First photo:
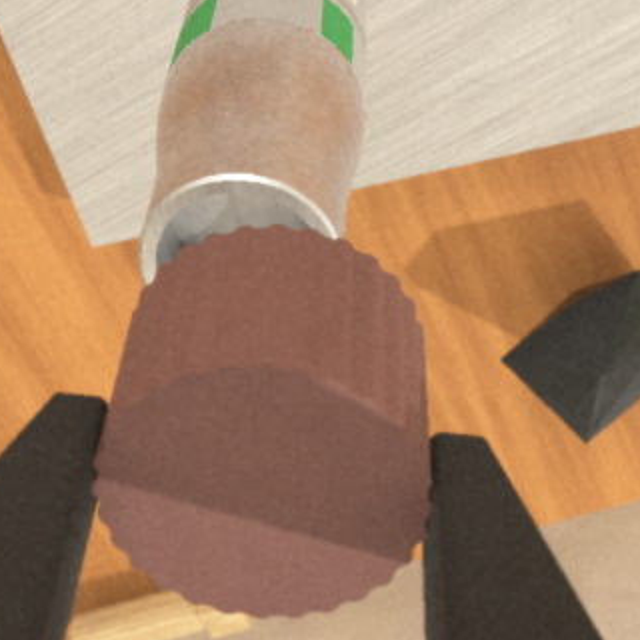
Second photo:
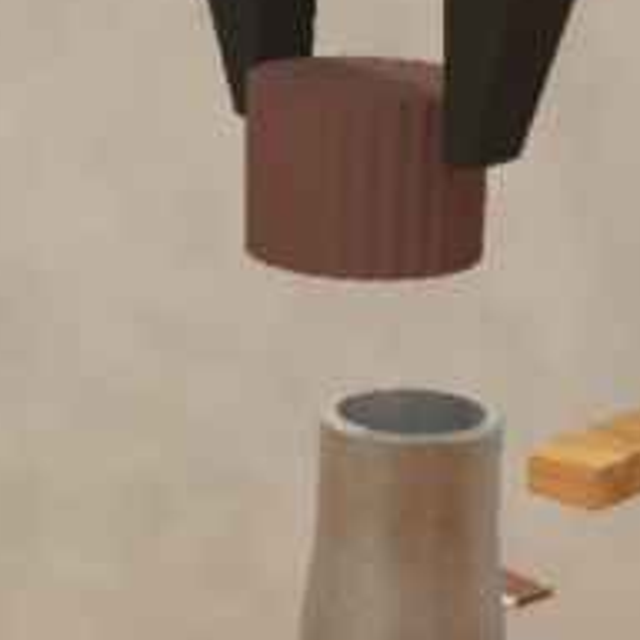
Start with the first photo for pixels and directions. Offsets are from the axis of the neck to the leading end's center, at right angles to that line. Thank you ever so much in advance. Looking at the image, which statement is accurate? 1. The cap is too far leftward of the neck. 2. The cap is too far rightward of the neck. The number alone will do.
2
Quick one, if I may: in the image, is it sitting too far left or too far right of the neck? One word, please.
right
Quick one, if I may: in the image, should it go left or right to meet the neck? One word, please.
left
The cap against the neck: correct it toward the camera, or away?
away
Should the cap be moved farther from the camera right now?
Yes
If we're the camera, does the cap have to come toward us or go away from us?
away from us
